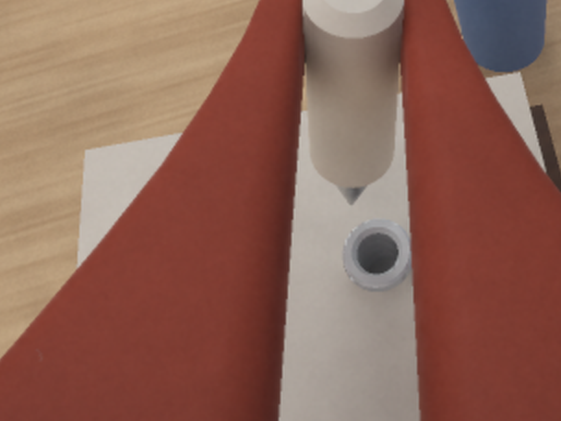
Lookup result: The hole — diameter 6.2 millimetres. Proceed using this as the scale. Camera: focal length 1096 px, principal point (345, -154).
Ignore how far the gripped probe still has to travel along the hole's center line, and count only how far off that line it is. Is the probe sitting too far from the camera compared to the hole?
Yes
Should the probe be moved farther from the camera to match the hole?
No
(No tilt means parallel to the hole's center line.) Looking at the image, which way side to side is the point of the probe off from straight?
Left
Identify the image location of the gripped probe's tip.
(351, 202)
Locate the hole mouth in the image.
(376, 251)
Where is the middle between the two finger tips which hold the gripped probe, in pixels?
(353, 11)
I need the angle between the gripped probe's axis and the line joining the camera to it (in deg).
27°
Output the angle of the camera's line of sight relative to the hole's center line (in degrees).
25°
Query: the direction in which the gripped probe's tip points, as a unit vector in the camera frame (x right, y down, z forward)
[0.00, 0.70, 0.71]
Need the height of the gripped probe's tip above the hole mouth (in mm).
3.0 mm
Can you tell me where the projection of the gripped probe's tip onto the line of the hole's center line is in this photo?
(374, 242)
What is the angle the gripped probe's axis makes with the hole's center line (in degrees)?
9°
